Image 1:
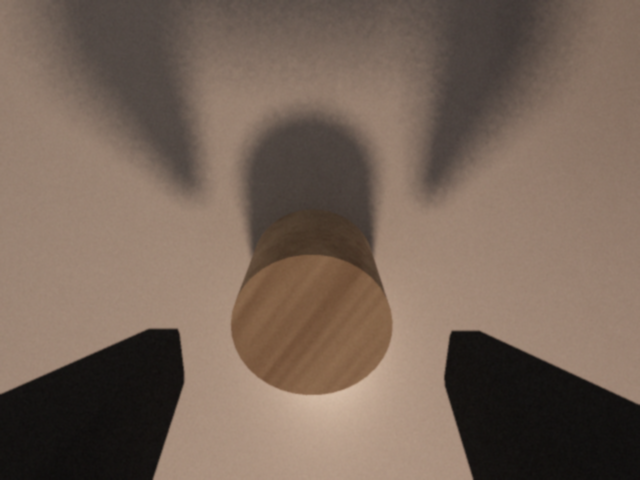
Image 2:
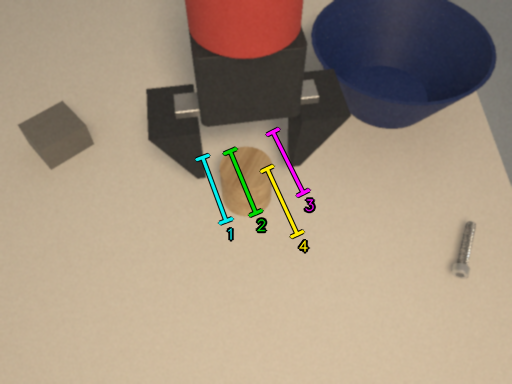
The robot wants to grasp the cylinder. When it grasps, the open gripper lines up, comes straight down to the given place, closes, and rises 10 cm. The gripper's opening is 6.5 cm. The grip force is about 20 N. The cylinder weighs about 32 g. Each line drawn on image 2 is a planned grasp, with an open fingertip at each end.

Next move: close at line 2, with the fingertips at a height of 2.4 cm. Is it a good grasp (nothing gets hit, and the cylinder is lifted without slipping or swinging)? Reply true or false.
true
